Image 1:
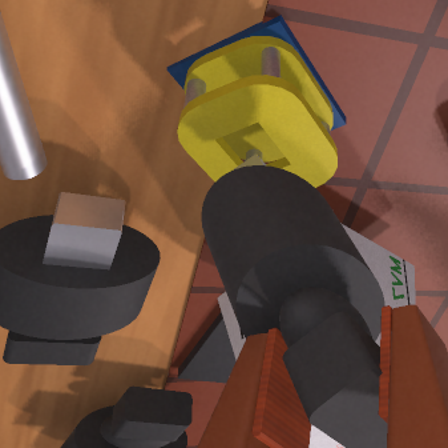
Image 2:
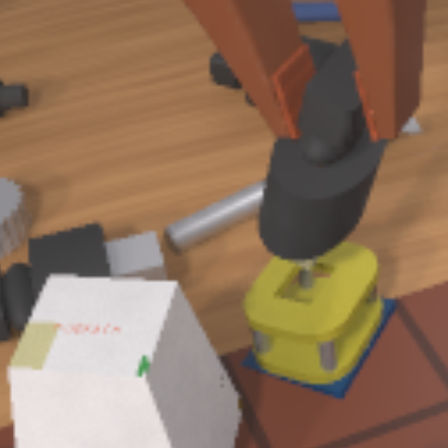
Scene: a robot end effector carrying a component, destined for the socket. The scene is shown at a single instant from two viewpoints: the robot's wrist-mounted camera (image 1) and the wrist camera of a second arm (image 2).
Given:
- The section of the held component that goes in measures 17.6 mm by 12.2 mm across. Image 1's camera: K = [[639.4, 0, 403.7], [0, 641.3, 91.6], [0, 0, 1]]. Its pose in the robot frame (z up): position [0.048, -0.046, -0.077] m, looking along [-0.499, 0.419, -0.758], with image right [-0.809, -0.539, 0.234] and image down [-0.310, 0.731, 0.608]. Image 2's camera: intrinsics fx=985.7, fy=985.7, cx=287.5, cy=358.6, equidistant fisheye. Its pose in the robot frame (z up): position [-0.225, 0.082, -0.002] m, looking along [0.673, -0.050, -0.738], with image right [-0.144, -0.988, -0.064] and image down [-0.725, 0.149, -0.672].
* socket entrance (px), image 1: (254, 152)
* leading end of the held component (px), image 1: (252, 187)
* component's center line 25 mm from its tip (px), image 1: (288, 256)
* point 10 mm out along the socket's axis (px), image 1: (253, 180)
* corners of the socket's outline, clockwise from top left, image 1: (214, 139), (258, 122), (291, 164), (250, 180)
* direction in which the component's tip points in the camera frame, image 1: [-0.48, -0.50, 0.72]
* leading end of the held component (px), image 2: (303, 243)
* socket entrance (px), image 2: (305, 281)
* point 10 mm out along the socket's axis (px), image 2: (300, 255)
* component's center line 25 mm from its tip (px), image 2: (319, 185)
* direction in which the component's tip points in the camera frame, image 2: [-0.16, 0.54, 0.82]
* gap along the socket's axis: 13.8 mm
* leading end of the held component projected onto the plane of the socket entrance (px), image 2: (309, 278)
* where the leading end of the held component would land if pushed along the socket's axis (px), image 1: (253, 147)

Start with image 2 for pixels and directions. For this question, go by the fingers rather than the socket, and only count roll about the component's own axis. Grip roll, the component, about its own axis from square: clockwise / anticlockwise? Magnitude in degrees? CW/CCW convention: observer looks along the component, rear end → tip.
0.9 degrees clockwise

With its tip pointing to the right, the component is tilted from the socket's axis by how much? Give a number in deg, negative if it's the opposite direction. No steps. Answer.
-15.9

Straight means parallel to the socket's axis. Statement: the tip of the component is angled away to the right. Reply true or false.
false

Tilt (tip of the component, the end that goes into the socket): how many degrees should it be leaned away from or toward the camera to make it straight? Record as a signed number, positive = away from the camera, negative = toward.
-13.0°

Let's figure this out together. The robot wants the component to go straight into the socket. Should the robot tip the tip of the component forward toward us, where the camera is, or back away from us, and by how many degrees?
Forward toward us, 13.0 degrees.

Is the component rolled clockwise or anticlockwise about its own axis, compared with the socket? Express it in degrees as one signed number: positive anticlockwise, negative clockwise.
0.0

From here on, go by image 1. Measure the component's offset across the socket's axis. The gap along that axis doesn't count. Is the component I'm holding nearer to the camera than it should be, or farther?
It's nearer than it should be.
